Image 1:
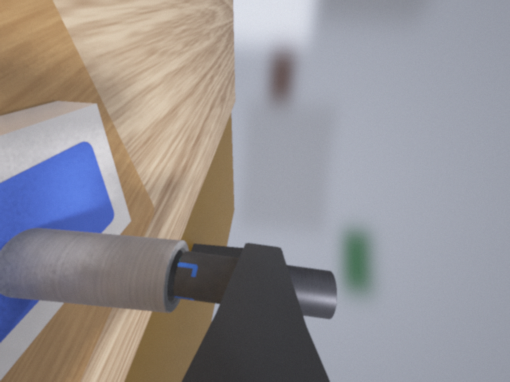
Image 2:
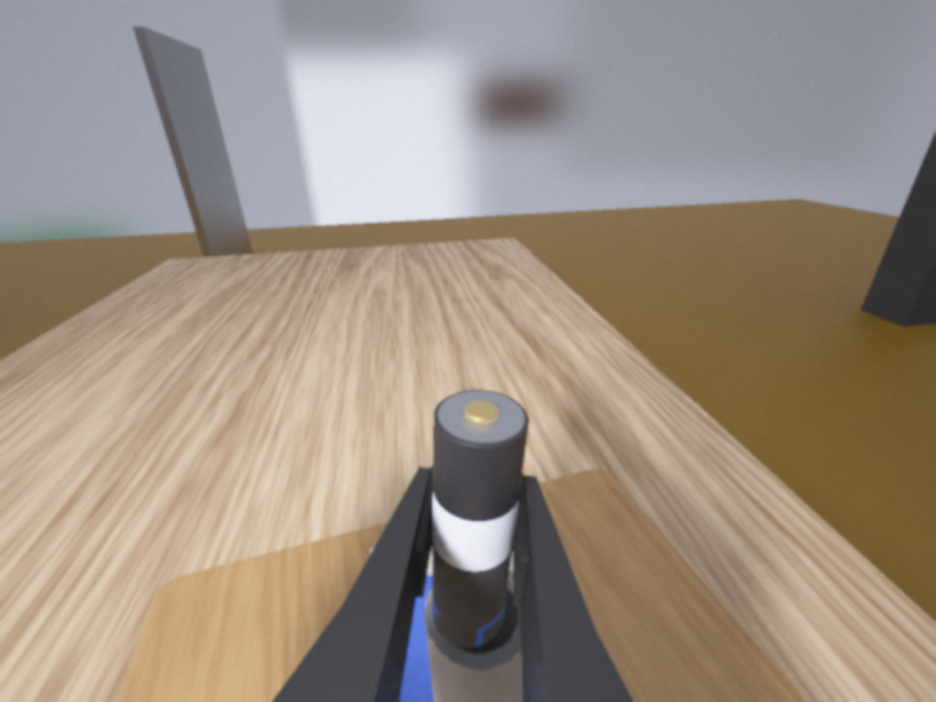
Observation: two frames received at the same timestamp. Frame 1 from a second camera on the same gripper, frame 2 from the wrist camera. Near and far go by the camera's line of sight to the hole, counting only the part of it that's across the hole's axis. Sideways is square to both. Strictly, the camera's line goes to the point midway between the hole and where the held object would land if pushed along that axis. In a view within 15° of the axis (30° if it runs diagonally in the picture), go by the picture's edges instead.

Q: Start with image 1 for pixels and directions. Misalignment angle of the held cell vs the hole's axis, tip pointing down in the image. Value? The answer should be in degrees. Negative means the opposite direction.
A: -2.5

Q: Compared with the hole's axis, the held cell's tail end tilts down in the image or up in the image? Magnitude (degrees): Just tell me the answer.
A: 2.5° down

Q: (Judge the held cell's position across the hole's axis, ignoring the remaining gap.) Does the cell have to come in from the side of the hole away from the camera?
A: No

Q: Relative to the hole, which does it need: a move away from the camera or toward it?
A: away

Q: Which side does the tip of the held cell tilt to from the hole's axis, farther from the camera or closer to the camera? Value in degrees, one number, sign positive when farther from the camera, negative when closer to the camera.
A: -3.0

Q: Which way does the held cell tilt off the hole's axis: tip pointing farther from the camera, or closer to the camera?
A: Closer
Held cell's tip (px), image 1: (181, 273)
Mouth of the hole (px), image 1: (178, 274)
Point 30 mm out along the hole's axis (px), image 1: (240, 280)
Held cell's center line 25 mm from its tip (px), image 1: (234, 280)
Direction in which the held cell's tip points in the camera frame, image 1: [-0.99, -0.14, 0.01]
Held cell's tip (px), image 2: (467, 609)
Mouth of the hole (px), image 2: (479, 608)
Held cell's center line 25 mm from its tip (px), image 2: (471, 552)
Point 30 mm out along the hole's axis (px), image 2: (477, 539)
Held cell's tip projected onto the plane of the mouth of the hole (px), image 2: (468, 614)
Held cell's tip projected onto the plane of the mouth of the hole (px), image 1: (176, 273)
